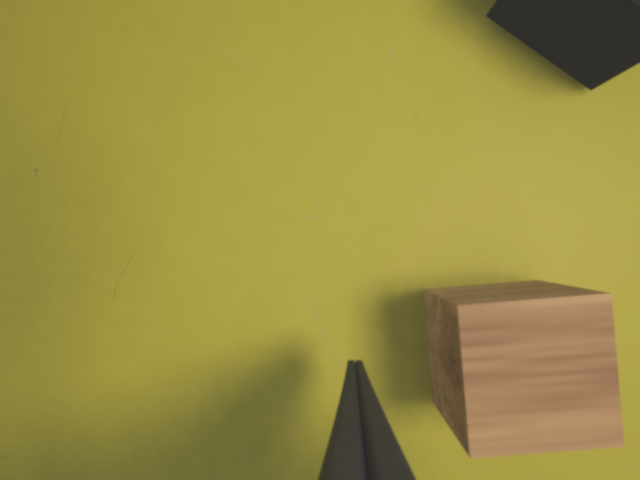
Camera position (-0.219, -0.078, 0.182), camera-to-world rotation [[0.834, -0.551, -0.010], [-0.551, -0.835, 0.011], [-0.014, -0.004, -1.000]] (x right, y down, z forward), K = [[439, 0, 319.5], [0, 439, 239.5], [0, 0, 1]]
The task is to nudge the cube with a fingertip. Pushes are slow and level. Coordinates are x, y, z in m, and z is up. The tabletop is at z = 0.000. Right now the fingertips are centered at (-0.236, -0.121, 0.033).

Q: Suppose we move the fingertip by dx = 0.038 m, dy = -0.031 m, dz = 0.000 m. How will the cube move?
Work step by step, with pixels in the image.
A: The push goes from (353, 377) to (499, 393).
In the image, it goes mostly right.
The center of mass is at (508, 355). Projected to the push's height, it's at (520, 363).
The push's line passes below the center of mass.
Pushing right, below the center of mass, turns it counterclockwise.
Answer: It slides, and turns counterclockwise by about 15° (seen from above).

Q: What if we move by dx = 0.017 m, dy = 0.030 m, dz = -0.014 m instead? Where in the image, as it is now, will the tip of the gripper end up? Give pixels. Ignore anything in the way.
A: (344, 274)

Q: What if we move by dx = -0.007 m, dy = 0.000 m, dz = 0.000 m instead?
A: (335, 388)
